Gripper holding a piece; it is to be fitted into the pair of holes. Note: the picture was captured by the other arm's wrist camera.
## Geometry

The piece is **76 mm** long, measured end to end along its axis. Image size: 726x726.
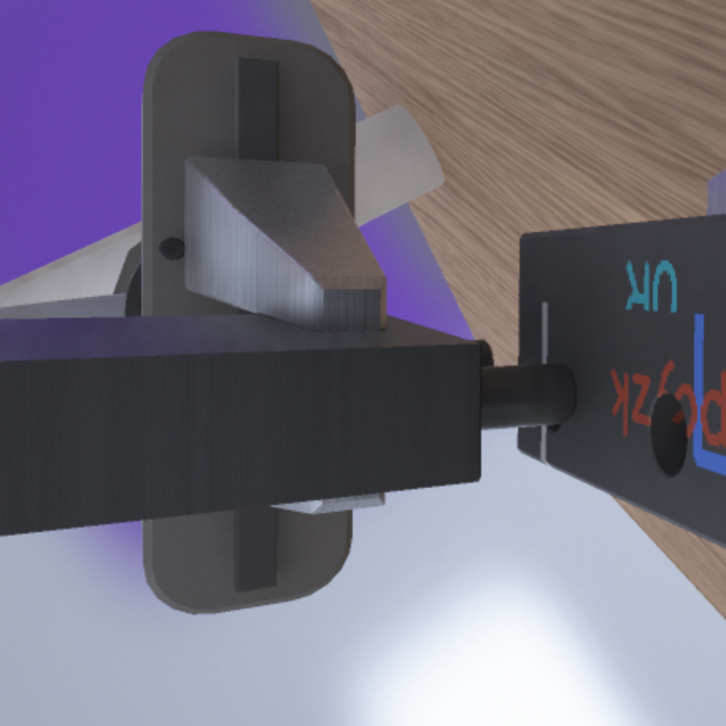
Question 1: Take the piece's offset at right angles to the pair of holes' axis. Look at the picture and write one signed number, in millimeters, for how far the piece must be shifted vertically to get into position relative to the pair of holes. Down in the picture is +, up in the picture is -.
+5.6 mm
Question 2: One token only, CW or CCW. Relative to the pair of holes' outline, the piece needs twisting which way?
CCW
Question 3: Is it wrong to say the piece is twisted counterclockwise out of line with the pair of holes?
Yes
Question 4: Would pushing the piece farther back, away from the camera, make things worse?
Yes
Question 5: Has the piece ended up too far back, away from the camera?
Yes
